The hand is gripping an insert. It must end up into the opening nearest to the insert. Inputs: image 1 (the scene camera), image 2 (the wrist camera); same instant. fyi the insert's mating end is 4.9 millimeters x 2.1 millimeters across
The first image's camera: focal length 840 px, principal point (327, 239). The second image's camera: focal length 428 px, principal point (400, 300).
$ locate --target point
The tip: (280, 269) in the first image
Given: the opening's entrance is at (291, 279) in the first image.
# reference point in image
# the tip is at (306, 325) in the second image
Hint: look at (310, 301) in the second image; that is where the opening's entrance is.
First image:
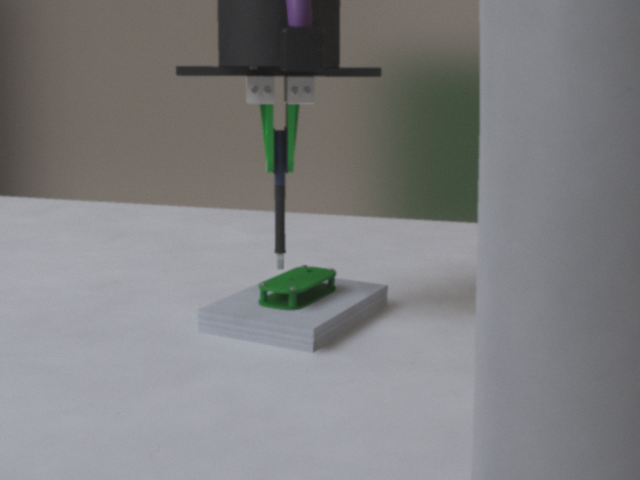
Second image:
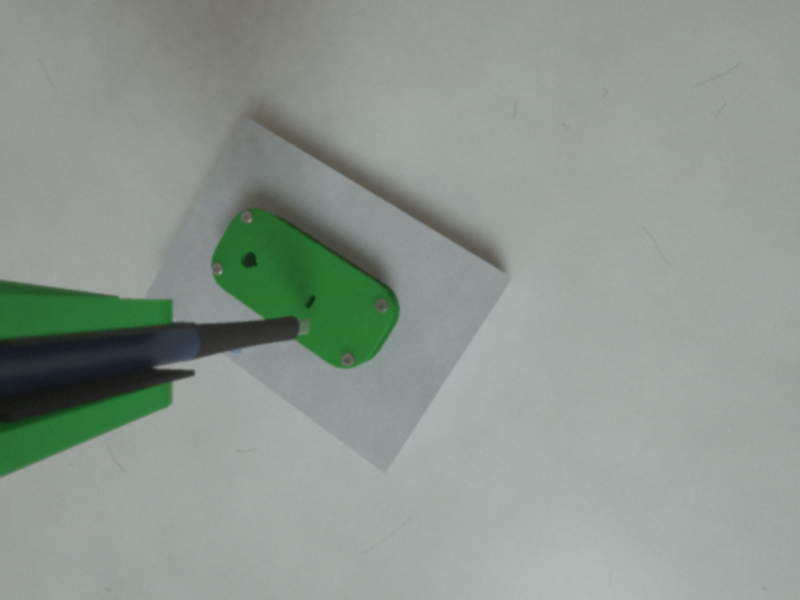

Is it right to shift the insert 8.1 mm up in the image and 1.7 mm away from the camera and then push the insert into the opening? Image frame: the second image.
Not yet. Turn the insert 27° clockwise, as seen from its back end. Then make that move, and push it straight in.
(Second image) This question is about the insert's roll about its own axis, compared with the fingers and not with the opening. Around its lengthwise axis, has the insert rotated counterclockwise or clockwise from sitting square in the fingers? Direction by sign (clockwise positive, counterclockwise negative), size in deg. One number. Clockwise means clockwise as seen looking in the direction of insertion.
5
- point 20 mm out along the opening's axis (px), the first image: (292, 250)
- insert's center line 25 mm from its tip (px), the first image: (280, 232)
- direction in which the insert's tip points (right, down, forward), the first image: [-0.01, 0.98, 0.19]
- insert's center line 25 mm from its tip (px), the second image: (267, 331)
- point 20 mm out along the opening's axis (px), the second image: (283, 300)
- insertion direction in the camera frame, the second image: [0.19, 0.01, 0.98]
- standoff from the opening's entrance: 7.7 mm
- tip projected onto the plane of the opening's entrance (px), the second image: (315, 324)
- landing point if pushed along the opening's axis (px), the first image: (280, 280)
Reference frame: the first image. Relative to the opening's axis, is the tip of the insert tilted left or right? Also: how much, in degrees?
1° right
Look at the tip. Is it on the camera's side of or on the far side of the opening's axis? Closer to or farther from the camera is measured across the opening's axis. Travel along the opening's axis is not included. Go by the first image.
camera's side
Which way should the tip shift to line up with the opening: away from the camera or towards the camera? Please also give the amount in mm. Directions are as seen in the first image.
2.6 mm away
